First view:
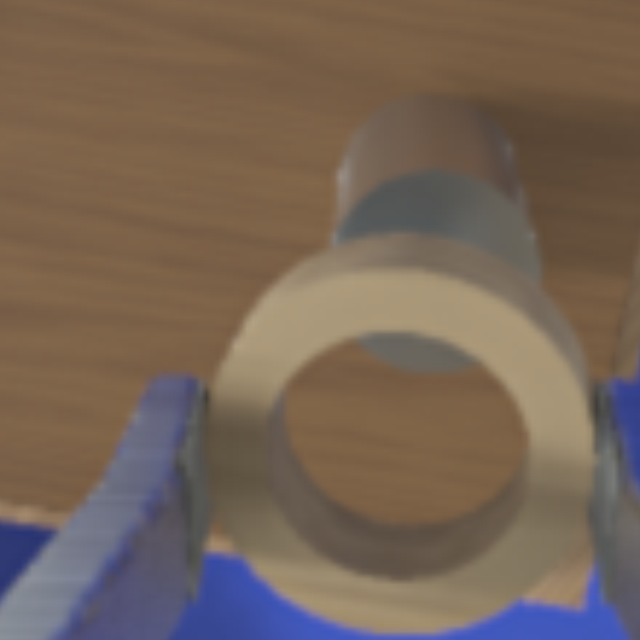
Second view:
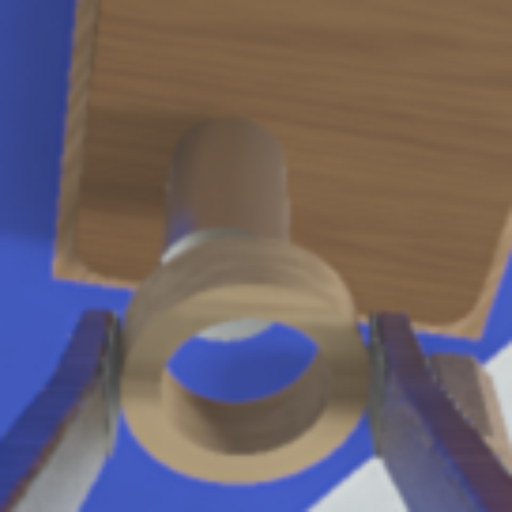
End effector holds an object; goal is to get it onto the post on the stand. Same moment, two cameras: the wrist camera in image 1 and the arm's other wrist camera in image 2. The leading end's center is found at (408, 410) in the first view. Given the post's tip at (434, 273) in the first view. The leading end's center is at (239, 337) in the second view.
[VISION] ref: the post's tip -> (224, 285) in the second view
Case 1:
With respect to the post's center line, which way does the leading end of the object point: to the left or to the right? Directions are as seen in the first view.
Right

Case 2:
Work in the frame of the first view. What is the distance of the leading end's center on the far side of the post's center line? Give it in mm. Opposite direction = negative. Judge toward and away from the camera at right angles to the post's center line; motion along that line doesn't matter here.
+7.0

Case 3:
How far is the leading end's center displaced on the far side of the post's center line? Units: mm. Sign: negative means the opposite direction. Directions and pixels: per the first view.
+7.0
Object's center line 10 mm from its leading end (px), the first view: (399, 446)
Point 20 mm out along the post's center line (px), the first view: (437, 328)
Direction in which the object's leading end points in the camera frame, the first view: [0.08, -0.33, 0.94]
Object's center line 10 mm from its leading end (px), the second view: (244, 376)
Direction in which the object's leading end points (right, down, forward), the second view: [-0.08, -0.56, 0.82]
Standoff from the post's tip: 26.0 mm
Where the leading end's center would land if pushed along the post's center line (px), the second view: (240, 252)
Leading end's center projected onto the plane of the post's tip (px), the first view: (408, 330)

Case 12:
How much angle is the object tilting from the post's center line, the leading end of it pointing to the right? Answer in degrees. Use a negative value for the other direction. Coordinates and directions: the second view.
-5

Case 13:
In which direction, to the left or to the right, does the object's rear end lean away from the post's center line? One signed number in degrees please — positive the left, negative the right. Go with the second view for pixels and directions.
-5
